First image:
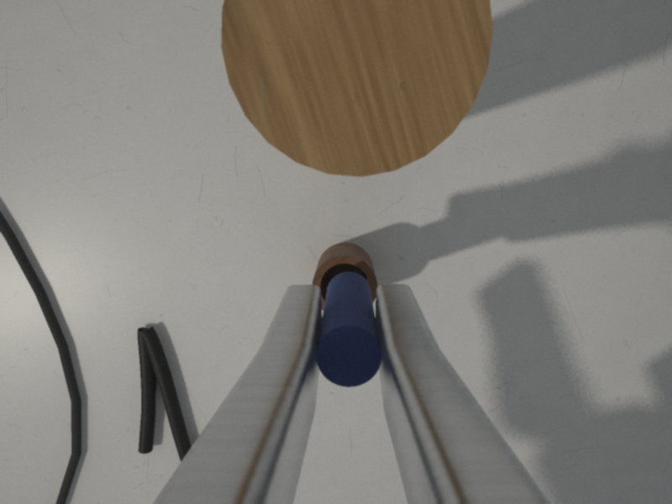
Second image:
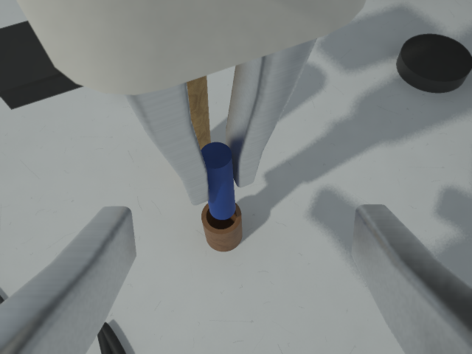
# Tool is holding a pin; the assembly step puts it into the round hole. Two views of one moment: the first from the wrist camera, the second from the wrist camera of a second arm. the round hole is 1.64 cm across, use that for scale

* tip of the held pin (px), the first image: x=348, y=292
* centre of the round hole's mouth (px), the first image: x=344, y=287
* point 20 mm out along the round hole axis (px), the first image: x=344, y=306
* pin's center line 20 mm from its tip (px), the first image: x=348, y=313
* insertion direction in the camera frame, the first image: [0.02, -0.20, 0.98]
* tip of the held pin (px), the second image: x=222, y=208
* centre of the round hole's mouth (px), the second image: x=221, y=215
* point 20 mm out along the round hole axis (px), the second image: x=218, y=197
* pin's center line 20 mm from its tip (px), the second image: x=219, y=188
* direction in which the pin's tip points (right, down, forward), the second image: [0.03, 0.52, 0.86]
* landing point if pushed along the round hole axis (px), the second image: x=223, y=214
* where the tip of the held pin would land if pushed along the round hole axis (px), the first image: x=348, y=286

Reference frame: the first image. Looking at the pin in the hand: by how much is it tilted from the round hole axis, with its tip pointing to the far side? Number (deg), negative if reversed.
0

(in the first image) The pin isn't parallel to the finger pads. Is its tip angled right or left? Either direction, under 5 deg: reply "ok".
ok
